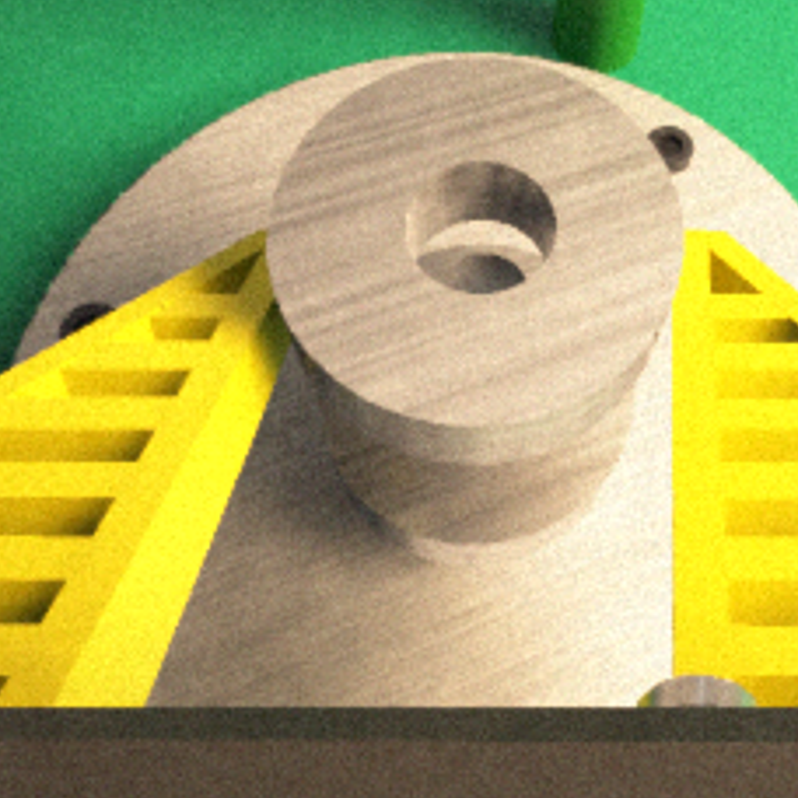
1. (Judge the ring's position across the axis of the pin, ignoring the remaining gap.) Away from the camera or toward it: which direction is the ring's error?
Away from the camera.
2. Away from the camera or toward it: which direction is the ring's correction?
Toward the camera.
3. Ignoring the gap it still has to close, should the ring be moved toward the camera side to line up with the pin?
Yes
